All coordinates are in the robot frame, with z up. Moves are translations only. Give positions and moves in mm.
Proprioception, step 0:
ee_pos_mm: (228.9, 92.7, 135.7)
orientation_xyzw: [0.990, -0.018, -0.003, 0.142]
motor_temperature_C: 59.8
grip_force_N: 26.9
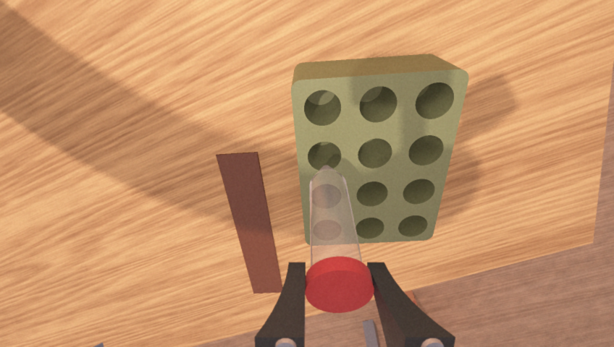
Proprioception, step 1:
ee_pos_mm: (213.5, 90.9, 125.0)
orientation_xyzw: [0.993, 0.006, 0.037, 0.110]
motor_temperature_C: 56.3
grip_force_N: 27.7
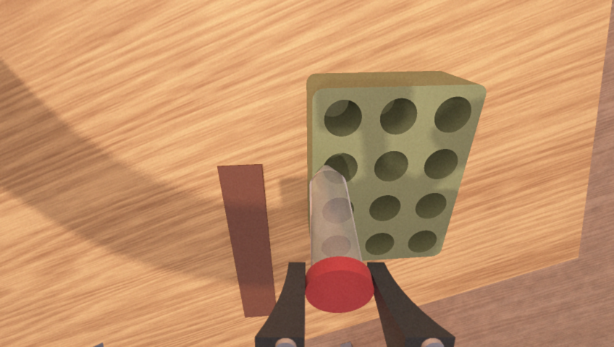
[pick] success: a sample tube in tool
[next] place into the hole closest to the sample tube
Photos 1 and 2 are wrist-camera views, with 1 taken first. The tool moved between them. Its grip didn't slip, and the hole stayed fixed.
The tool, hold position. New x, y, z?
(213.5, 90.9, 125.0)
